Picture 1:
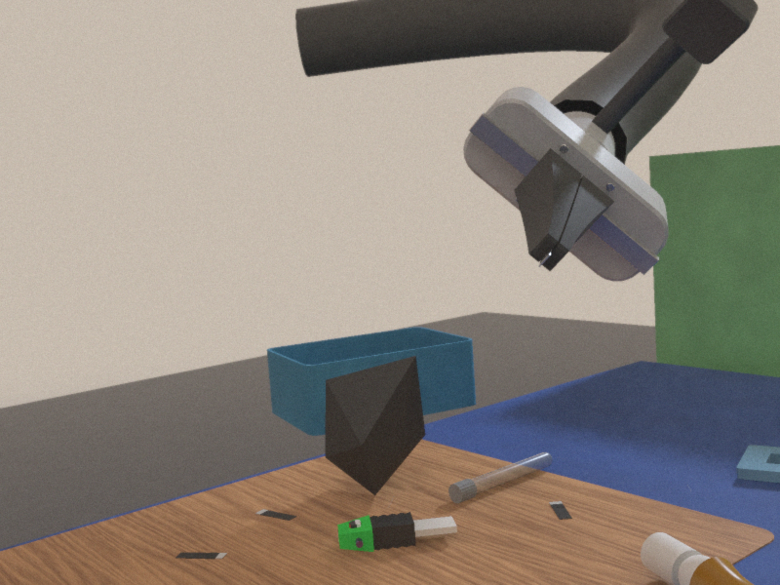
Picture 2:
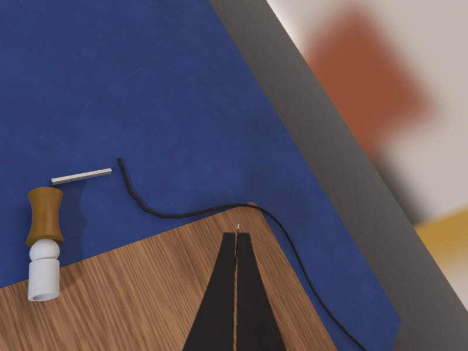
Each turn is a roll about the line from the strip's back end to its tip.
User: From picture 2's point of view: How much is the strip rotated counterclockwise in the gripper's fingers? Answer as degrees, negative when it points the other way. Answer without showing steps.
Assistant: -1
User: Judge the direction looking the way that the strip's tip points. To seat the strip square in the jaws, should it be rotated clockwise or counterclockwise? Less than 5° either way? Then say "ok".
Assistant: ok
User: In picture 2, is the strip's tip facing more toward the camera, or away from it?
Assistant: Away
